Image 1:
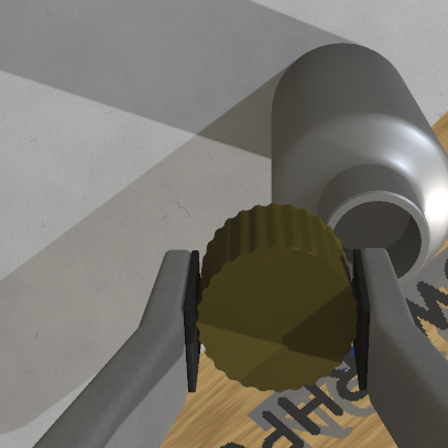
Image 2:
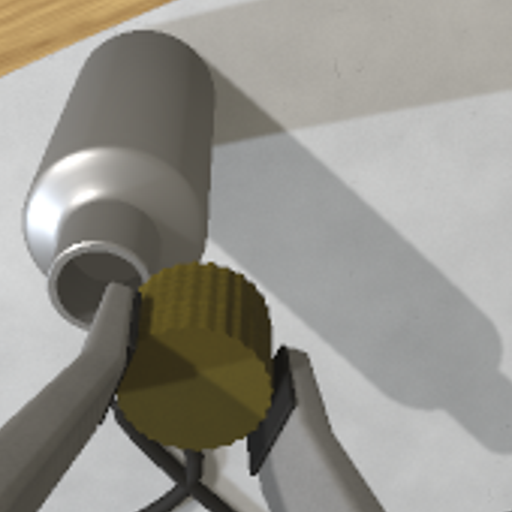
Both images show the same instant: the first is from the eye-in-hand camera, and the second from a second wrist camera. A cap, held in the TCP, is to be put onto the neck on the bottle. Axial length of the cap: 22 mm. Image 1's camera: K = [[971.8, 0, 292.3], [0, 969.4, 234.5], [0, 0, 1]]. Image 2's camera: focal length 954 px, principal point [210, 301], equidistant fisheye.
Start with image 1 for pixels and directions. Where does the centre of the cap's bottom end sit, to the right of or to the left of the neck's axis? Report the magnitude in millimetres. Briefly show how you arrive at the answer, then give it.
Leading end at [274, 271], neck at [376, 243]
Gap along the axis ≈ 4.6 mm
Pushed straight on, it lands at [274, 262]
Its miss has a component of 103.1 px to the left
Scale that way ≈ 5.08 px/mm
Offset = 103.1 / 5.08 = 20.3 mm
So: 20.3 mm left

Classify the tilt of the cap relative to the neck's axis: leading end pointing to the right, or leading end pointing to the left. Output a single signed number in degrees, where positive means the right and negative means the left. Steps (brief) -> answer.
Leading end at [274, 271]
20 mm back along its center line: [277, 317]
If it were straight, that would be at [274, 317]
The difference has a component of 2.9 px to the right
At about 5.74 px/mm, that's 2.9 / 5.74 = 0.5 mm
Its back end leans asin(0.5 / 20) = 1° that way, so its leading end points to the left
So: -1

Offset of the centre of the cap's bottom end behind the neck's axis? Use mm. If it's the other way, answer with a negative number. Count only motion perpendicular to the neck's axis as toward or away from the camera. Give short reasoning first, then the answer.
Image 1: leading end at [274, 271], neck at [376, 243]
Image 2: leading end at [199, 323], neck at [100, 290]
Let g be the gap along the axis, d the offset away from image 1's camera, and s the offset to the right in image 1
s ≈ -20.3 mm
In image 1 it looks 0.2 mm out along the axis: 0.38 g + 0.91 d + 0.13 s = 0.2
In image 2 it looks 2.1 mm out along the axis: 0.55 g - 0.83 d - 0.02 s = 2.1
Solving: g = 4.8 mm, d = 1.1 mm
So: 1.1
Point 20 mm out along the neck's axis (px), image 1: [387, 285]
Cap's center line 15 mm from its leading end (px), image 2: [195, 369]
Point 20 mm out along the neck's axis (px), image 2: [87, 349]
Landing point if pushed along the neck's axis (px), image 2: [200, 309]
